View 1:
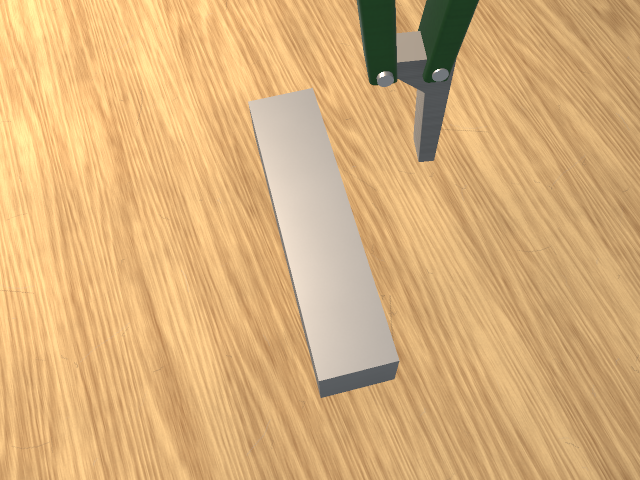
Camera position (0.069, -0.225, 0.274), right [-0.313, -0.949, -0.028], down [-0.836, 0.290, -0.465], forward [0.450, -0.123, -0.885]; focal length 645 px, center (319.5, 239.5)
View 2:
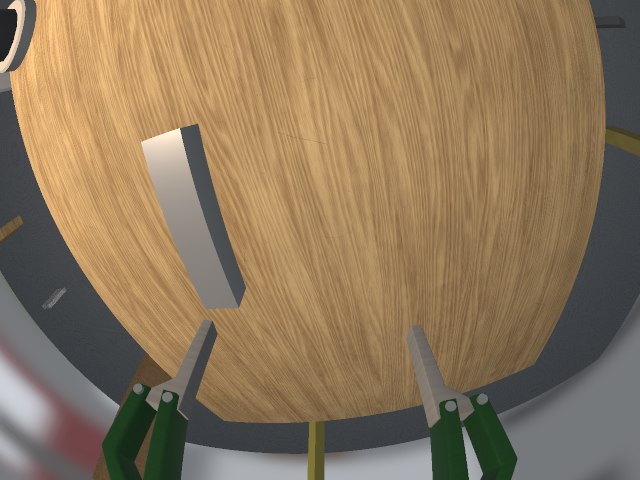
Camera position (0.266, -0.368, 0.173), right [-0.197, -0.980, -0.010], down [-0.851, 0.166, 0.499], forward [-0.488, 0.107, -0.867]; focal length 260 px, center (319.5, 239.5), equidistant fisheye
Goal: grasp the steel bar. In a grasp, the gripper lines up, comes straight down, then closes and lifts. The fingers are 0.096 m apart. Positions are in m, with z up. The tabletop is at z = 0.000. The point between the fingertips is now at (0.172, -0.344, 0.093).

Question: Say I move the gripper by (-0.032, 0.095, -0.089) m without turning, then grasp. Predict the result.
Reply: It swings in the fingers, since they grip too far from its center of mass.

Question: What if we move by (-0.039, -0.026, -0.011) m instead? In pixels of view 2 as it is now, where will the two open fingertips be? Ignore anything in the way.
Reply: (288, 352) and (441, 347)

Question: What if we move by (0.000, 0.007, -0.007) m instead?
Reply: (208, 318) and (392, 324)

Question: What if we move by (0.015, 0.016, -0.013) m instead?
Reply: (186, 291) and (370, 299)

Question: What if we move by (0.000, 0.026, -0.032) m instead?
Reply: (197, 291) and (352, 297)
